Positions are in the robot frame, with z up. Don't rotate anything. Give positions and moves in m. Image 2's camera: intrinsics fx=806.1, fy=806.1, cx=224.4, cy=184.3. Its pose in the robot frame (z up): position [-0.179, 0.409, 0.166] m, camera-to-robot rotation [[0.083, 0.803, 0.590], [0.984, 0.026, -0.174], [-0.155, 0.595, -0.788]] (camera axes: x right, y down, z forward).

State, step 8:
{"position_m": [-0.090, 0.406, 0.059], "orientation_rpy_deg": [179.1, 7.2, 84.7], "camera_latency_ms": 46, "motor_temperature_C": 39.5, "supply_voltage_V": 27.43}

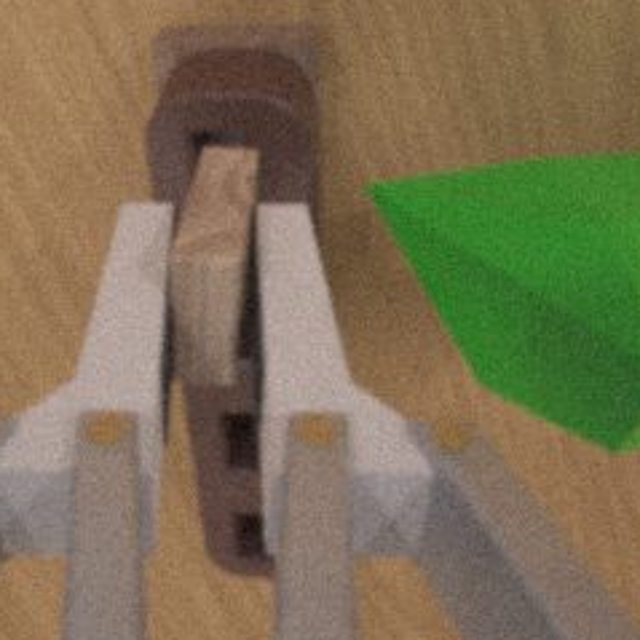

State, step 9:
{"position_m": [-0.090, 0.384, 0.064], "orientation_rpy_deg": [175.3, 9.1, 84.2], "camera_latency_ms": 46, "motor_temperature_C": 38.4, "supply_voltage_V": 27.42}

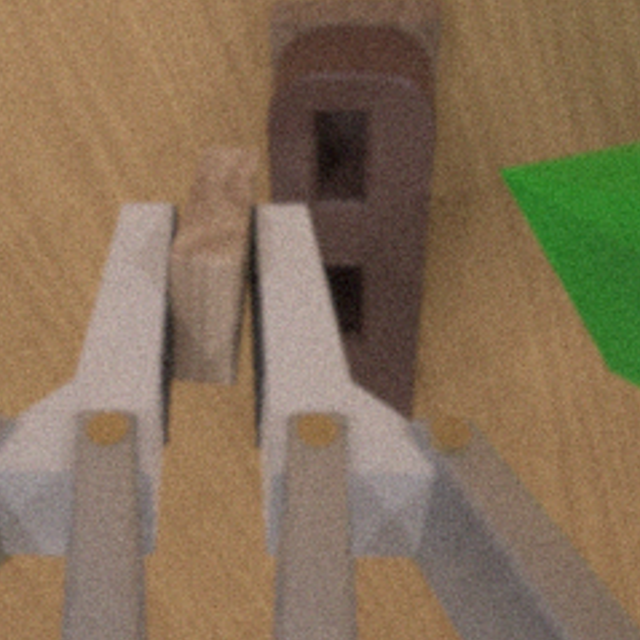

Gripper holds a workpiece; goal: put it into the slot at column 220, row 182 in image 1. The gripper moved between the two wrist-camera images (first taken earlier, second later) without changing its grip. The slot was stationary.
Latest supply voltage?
27.42 V

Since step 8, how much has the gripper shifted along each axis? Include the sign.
[0.000, -0.022, 0.005]
